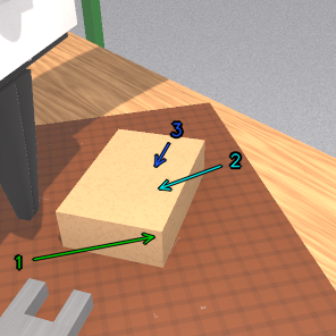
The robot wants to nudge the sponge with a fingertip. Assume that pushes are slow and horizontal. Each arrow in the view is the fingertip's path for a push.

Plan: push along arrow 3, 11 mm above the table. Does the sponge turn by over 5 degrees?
No
